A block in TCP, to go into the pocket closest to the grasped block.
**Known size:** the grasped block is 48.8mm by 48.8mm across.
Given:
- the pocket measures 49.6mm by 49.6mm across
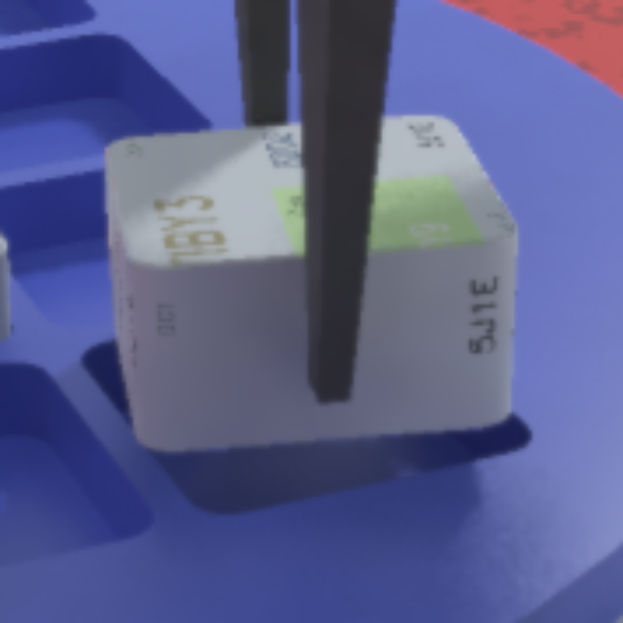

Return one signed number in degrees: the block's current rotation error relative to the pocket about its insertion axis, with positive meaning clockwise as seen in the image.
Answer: 17
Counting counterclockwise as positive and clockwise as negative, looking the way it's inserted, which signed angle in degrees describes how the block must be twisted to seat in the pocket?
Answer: 17°
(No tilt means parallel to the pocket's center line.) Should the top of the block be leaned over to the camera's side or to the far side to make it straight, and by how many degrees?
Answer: To the camera's side, 5 degrees.
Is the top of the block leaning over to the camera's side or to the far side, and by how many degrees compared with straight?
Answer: To the far side, 5 degrees.
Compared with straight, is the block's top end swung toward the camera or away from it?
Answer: The top end is swung away from the camera.
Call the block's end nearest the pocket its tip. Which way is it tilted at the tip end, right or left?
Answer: right
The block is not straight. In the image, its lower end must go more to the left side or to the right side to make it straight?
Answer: left
